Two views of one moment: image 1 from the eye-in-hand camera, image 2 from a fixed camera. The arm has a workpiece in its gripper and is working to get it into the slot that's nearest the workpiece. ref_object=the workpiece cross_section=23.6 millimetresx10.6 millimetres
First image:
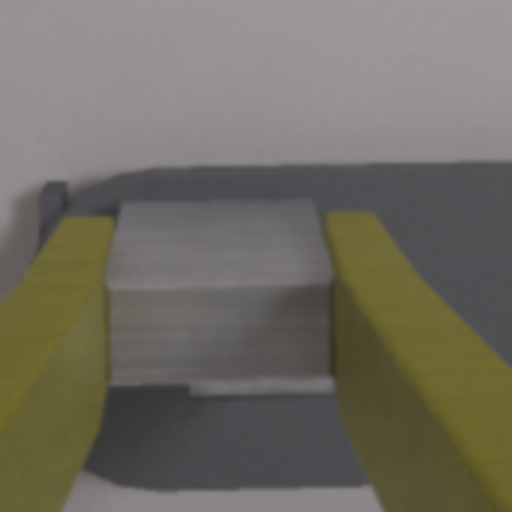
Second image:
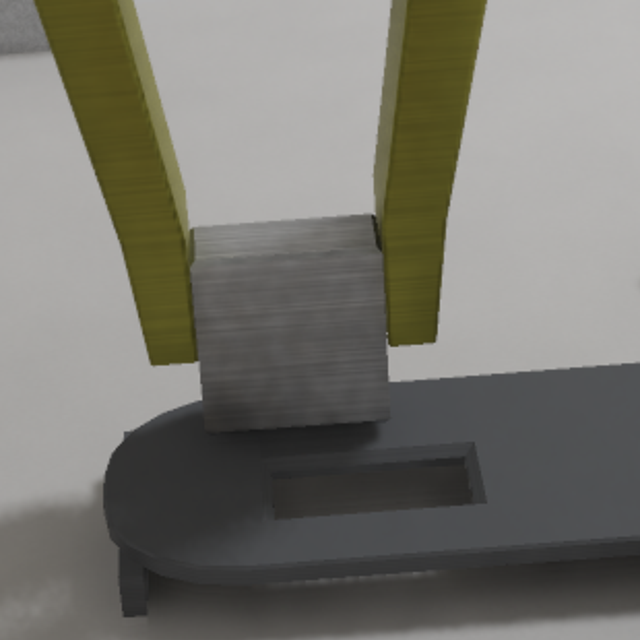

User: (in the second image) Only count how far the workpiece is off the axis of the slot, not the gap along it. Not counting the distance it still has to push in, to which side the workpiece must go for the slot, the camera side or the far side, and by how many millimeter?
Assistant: To the camera side, 15.4 mm.

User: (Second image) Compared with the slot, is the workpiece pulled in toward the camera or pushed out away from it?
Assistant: Pushed out

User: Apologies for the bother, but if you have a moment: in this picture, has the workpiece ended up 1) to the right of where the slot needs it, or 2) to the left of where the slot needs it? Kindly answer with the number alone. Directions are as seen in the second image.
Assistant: 2

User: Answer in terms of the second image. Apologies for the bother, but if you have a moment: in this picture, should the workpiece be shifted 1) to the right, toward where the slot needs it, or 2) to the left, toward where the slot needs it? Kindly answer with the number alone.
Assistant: 1

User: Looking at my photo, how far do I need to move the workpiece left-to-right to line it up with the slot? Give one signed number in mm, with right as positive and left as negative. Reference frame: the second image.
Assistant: +8.7 mm
